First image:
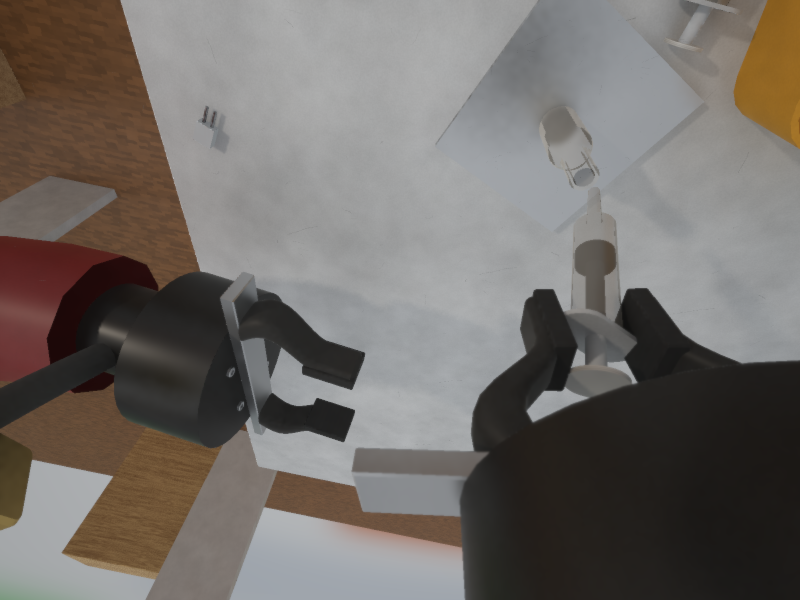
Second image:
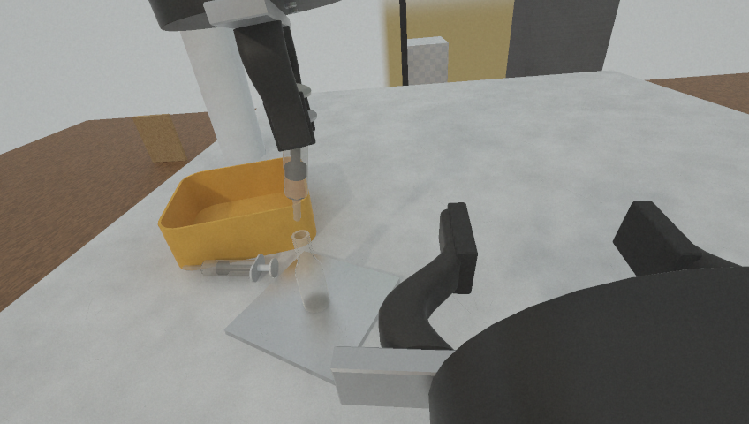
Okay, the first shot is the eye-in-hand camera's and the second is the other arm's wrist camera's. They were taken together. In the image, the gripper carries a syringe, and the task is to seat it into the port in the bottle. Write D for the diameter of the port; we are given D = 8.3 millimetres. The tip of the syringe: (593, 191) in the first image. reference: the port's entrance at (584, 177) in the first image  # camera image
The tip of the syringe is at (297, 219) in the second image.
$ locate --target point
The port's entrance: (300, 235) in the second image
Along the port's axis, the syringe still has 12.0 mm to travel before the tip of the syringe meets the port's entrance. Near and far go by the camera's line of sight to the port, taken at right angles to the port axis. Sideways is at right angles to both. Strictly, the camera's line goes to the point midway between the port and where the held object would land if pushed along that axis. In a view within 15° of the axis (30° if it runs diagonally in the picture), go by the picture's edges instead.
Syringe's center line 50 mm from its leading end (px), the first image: (595, 286)
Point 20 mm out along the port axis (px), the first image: (595, 200)
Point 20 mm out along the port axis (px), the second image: (294, 209)
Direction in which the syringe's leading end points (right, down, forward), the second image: [-0.13, 0.77, 0.63]
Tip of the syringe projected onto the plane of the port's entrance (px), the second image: (300, 233)
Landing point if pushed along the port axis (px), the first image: (587, 178)
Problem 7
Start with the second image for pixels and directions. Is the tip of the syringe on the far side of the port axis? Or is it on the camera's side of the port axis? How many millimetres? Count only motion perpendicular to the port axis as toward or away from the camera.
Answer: Far side, 1.3 mm
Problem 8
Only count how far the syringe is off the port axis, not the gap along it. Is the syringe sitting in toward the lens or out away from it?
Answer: out
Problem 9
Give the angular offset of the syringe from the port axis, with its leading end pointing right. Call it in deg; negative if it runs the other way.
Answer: -9
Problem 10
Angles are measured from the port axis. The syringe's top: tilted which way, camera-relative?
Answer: Toward the camera.
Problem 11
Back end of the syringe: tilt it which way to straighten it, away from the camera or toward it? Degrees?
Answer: Away from the camera, 11°
